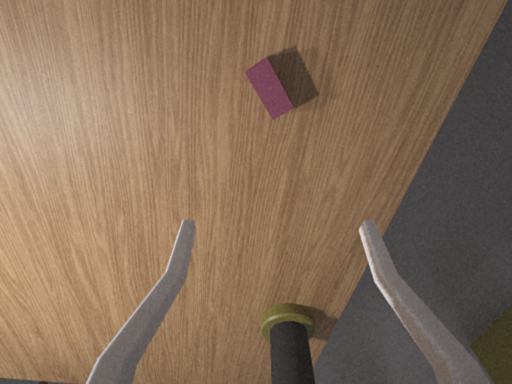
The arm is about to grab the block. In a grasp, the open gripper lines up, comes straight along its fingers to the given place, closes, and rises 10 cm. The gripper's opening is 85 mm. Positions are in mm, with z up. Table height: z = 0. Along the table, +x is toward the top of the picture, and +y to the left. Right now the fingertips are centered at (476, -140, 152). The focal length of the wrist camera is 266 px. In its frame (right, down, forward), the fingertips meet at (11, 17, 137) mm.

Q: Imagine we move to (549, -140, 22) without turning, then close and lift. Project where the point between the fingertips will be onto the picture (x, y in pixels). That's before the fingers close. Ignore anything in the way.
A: (272, 46)

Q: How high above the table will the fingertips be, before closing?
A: 22 mm

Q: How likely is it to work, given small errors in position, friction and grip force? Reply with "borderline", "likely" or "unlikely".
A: unlikely

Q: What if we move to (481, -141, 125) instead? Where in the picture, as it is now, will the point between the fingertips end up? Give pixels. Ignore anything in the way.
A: (277, 189)

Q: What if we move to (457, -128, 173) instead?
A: (253, 284)

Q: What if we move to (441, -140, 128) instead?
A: (273, 244)

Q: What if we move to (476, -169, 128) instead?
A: (324, 199)

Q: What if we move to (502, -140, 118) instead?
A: (276, 151)

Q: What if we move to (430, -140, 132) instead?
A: (273, 259)

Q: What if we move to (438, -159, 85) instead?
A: (294, 209)

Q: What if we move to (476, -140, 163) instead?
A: (279, 240)
